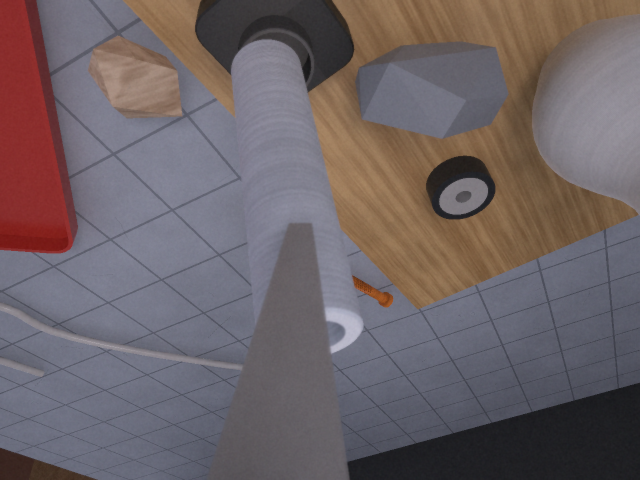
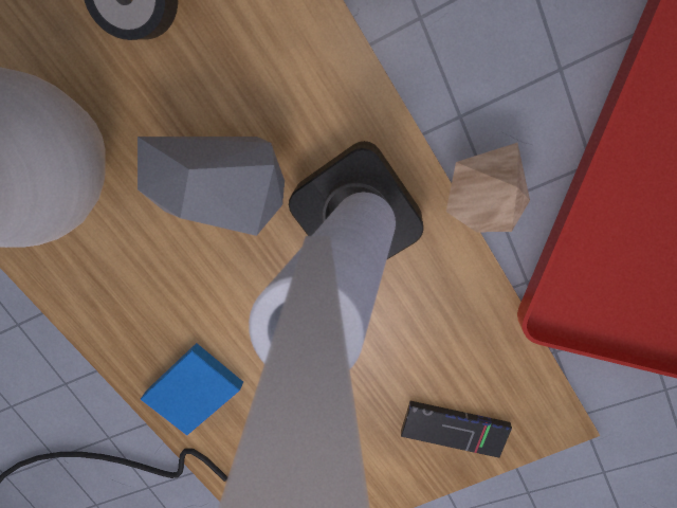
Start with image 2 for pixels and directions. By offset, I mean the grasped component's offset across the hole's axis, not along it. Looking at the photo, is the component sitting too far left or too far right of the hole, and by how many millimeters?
Too far right, 4.7 mm
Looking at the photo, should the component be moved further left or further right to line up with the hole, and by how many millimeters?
Further left, 4.7 mm
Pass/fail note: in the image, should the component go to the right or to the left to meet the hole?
To the left
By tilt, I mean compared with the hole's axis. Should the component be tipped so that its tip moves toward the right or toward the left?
Its tip should move toward the left.
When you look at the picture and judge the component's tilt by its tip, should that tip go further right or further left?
The tip should go further left.
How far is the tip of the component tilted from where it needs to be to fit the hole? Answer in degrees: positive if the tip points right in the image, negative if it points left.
+5°
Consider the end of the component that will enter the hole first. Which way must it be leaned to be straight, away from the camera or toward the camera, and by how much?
Toward the camera, 6°
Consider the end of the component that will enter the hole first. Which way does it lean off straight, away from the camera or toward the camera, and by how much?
Away from the camera, 6°
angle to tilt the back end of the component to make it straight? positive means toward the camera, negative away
-6°
